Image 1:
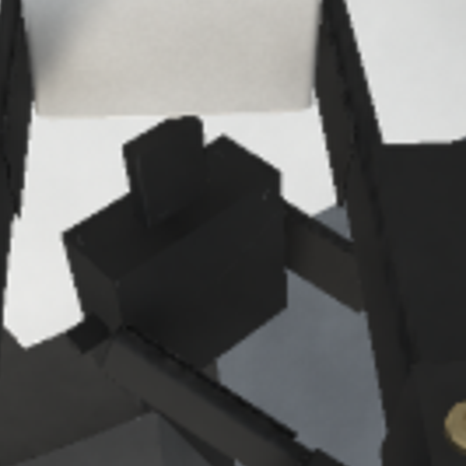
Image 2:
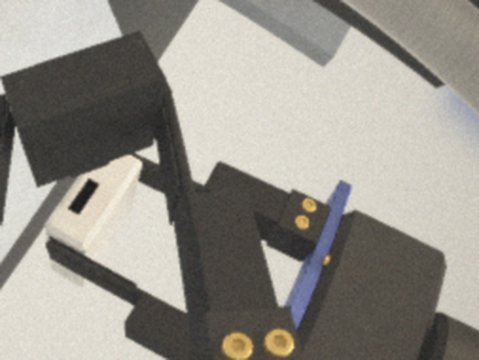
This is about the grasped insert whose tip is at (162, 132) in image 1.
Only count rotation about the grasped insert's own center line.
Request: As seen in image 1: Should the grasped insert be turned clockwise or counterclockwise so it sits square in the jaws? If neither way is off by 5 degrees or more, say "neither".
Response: counterclockwise
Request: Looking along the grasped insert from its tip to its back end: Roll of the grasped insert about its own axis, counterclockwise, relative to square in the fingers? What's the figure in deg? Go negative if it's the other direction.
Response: -20
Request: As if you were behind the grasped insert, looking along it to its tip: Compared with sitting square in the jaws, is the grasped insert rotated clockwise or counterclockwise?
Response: counterclockwise
